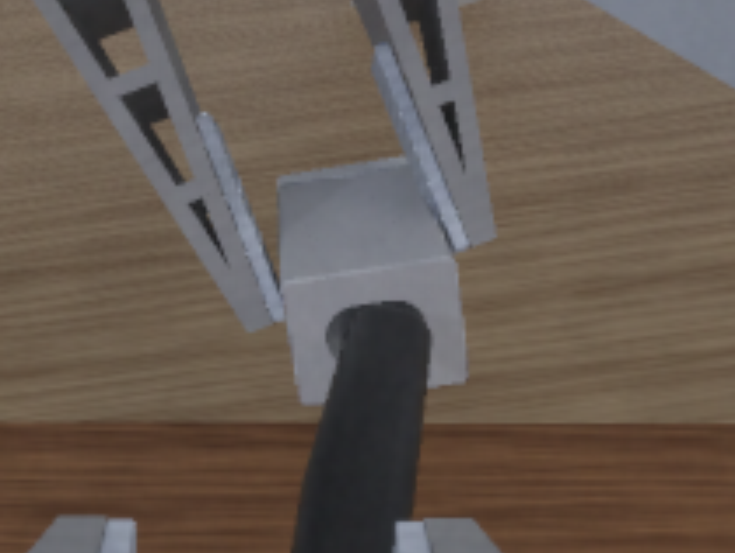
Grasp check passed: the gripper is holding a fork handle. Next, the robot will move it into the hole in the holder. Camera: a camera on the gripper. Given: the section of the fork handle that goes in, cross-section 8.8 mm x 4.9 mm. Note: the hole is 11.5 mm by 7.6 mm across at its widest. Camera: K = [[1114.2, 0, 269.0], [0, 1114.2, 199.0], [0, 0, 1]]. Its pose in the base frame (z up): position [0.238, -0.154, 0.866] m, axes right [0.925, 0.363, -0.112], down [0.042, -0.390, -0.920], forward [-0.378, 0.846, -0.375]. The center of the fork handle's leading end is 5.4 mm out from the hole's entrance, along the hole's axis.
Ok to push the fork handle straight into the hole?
No. Swing the fork handle's rear end 10° right and 3° to the far side, pivoting on its leading end. Twist it 19° counterclockwise, as seen from its rear end. Move the fork handle 2 mm left and 4 mm to the far side. Then guide it straight in.
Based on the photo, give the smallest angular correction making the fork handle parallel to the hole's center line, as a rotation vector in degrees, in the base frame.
[1, 1, 11]
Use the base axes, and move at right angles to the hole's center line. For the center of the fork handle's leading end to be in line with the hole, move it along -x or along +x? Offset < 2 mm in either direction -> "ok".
ok
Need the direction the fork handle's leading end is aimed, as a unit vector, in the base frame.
[-0.20, 0.97, -0.11]
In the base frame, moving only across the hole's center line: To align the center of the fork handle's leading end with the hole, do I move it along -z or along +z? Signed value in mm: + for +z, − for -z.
-4
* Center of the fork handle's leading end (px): (392, 319)
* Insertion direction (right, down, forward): [0.00, -0.30, 0.95]
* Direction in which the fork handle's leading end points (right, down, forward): [0.18, -0.29, 0.94]
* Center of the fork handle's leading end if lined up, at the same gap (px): (381, 355)
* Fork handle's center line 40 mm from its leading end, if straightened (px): (453, 542)
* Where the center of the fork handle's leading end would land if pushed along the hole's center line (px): (387, 300)
